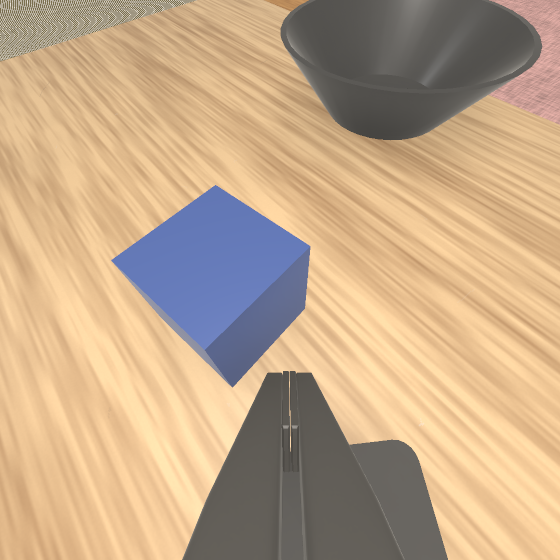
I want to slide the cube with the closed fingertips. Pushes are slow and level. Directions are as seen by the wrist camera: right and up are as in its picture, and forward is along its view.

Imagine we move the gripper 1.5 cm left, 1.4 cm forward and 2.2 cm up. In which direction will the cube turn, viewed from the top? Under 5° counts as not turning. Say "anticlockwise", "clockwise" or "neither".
neither

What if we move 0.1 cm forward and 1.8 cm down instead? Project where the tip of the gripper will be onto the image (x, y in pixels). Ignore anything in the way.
[289, 440]

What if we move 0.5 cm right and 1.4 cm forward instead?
[300, 375]

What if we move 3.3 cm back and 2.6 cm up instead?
[294, 326]

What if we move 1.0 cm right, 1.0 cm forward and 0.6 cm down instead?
[315, 395]
